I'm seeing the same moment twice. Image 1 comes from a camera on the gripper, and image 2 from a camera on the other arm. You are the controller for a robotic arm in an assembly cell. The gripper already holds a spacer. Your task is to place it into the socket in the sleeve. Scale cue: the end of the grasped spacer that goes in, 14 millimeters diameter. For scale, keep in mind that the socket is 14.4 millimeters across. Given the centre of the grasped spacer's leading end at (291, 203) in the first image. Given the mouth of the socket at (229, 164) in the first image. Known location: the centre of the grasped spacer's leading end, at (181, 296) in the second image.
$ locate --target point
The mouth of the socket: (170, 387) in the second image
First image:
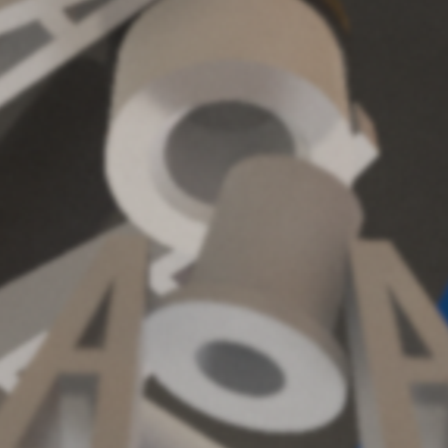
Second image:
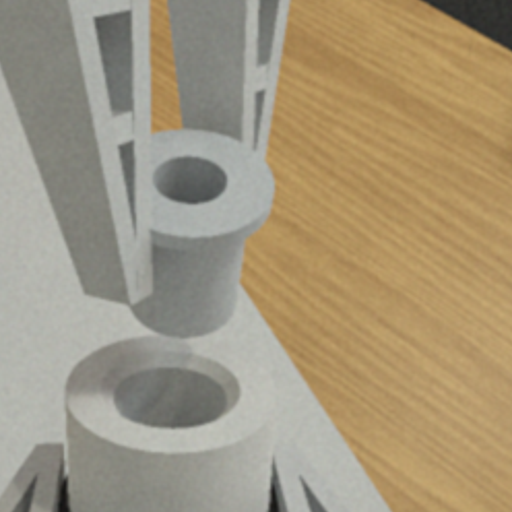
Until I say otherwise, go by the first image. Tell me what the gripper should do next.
Tilt the spacer's back end 16.5° right and 11.8° closer to the camera, pivoting on its leading end. Move the spacer 6 mm left and 2 mm farther from the camera. Then push it straight in.
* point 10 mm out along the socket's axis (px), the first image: (230, 225)
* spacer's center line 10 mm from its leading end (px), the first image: (266, 284)
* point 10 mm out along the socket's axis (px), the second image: (172, 317)
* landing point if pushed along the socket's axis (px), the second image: (180, 360)
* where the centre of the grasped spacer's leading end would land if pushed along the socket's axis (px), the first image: (287, 145)
